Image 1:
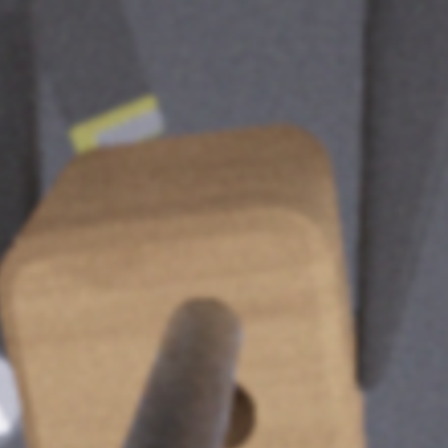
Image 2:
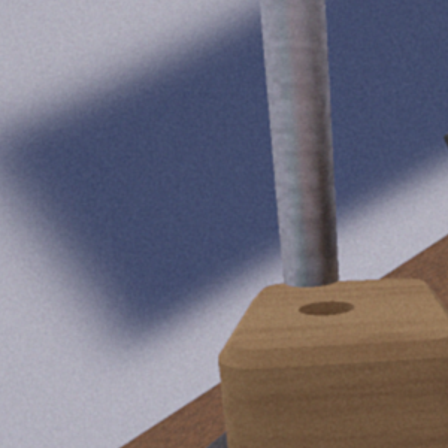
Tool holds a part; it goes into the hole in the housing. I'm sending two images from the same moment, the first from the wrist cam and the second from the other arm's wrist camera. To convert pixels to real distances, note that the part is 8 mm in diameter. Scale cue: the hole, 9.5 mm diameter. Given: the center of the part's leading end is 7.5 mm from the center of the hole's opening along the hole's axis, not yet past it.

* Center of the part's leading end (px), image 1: (204, 334)
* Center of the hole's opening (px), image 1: (213, 415)
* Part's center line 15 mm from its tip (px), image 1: (190, 385)
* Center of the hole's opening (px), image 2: (326, 308)
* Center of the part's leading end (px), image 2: (311, 280)
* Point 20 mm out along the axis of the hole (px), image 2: (319, 187)
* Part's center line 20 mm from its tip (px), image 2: (301, 135)
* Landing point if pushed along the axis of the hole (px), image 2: (315, 329)
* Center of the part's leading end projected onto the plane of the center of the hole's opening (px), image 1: (209, 309)

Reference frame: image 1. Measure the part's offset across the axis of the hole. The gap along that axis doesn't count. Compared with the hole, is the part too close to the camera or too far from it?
Too close

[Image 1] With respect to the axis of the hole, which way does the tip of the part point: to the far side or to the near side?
Far side

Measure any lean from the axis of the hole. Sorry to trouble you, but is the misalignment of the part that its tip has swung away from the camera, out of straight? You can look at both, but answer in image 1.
Yes

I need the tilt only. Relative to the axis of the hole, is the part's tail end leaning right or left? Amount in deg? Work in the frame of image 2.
0 degrees
